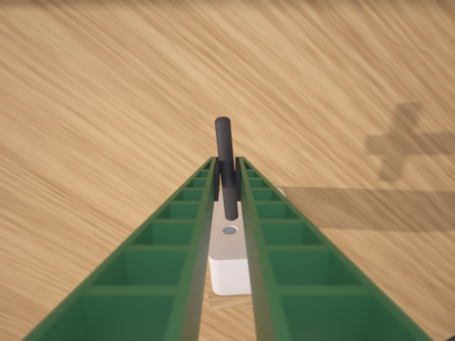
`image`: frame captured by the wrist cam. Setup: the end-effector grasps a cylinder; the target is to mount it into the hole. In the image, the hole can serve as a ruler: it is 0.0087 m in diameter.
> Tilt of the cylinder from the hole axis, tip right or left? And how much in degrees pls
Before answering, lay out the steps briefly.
Tip at (231, 218)
50 mm back along its center line: (224, 136)
If it were straight, that would be at (226, 135)
The difference has a component of 2.2 px left
At about 1.96 px/mm, that's 2.2 / 1.96 = 1.1 mm
Its tail end leans asin(1.1 / 50) = 1° that way, so its tip points right
=> right, 1°
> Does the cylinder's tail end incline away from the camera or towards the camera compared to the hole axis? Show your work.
If it were straight, the cylinder would be seen about 58° from end-on
It's seen about 55° from end-on
Its tail end leans 58 - 55 = 3° towards the camera, so its tip points away from the camera
=> towards
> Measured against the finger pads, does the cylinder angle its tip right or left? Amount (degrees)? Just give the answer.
right, 5°
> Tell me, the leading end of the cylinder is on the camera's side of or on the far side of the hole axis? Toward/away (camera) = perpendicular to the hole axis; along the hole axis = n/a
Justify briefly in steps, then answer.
Tip at (231, 218), hole at (229, 229)
Gap along the axis ≈ 11.1 mm
Pushed straight in, it lands at (233, 233)
Its miss has a component of 4.2 px towards the camera
Scale that way ≈ 0.97 px/mm
Offset = 4.2 / 0.97 = 4.3 mm
=> camera's side
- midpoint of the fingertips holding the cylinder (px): (227, 169)
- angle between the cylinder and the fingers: 82°
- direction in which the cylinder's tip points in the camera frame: [0.09, 0.90, 0.42]
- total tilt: 3°
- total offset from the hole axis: 4.7 mm
